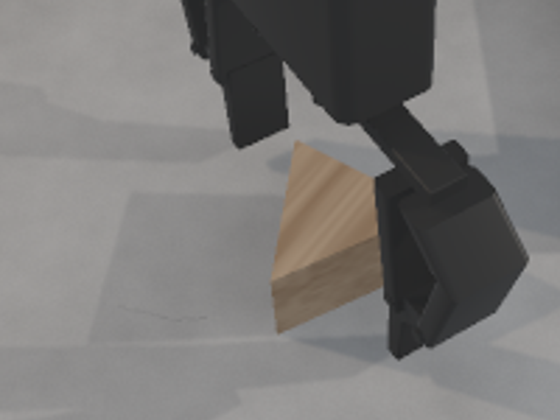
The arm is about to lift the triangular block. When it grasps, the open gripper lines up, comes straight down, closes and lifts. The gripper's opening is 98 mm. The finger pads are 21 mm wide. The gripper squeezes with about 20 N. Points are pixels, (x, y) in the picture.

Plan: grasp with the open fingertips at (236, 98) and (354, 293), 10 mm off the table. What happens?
It's held firmly, and lifts cleanly.
